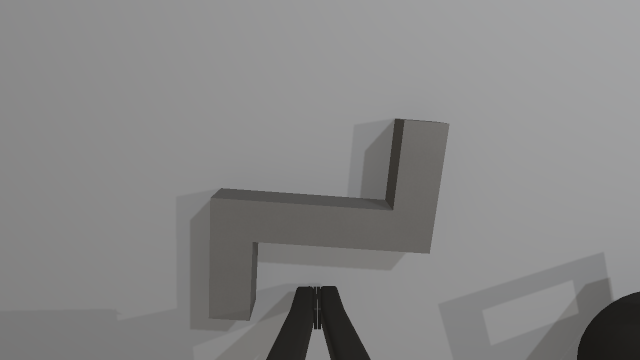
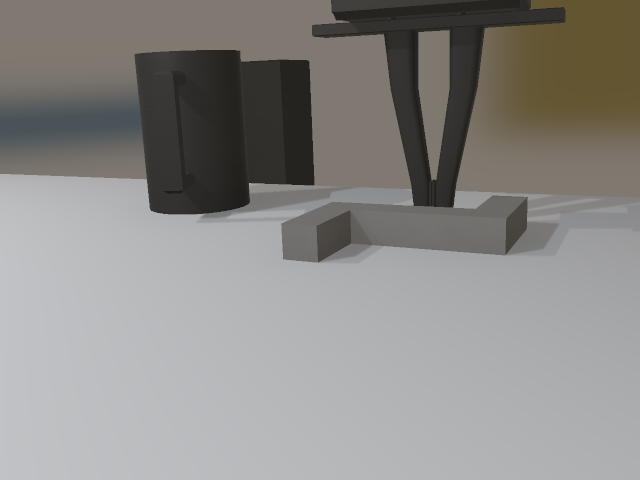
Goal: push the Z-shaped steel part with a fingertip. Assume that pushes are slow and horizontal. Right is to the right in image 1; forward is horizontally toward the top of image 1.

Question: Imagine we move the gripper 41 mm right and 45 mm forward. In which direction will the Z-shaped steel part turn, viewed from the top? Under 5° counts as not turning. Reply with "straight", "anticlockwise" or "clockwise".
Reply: anticlockwise
